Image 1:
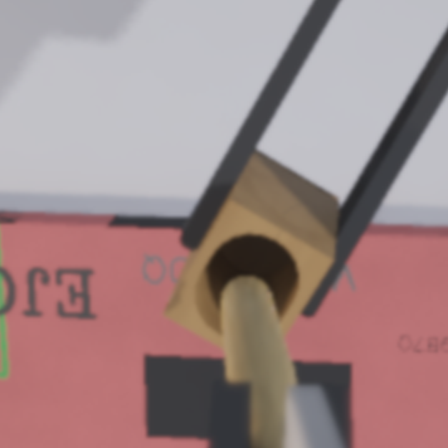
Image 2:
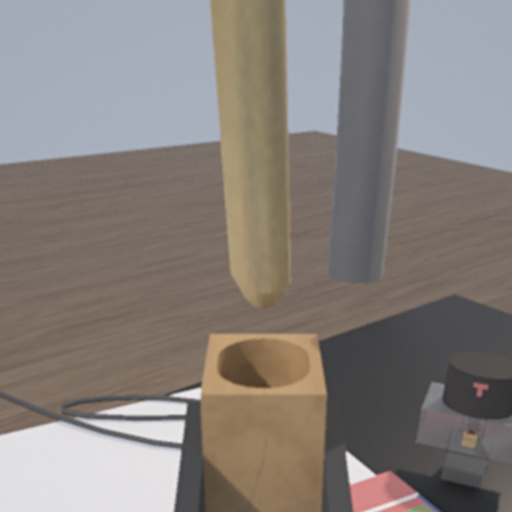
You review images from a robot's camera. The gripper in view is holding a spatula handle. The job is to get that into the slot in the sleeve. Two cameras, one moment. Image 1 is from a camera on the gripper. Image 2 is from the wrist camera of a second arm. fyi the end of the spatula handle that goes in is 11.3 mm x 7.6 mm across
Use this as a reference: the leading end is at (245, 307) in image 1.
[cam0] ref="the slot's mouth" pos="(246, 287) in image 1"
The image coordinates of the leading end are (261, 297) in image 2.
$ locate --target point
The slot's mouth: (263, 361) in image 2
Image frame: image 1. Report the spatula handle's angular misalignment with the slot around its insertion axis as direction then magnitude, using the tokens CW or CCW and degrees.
CCW 29
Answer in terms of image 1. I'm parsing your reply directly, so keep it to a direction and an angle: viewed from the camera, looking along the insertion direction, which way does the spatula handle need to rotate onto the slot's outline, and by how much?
clockwise 29°
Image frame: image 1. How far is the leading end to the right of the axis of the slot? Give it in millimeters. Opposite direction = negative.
1
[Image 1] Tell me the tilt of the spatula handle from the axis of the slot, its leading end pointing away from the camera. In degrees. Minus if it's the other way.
10
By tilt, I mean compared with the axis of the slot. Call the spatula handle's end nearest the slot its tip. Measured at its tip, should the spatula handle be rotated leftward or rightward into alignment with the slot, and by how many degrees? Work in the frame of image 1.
Rightward, 5°
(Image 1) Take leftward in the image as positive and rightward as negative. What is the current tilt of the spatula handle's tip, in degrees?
5°
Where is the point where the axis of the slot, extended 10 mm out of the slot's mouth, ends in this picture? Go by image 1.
(241, 308)
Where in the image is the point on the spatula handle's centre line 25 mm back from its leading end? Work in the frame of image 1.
(252, 343)
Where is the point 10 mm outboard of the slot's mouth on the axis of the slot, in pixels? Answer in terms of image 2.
(263, 305)
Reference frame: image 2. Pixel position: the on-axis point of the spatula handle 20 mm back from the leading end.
(255, 176)
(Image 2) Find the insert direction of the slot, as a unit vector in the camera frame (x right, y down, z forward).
[0.00, 0.88, 0.47]
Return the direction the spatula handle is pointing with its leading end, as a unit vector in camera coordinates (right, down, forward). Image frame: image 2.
[0.04, 0.77, 0.63]
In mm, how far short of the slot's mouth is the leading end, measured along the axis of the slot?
12 mm
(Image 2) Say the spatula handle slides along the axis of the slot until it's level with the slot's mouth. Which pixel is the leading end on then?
(261, 364)
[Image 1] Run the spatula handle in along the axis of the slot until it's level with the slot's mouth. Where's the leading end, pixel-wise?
(252, 283)
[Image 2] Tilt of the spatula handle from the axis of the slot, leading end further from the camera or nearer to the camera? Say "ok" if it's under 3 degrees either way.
Further
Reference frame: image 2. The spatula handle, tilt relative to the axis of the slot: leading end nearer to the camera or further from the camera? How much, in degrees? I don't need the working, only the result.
11 degrees further
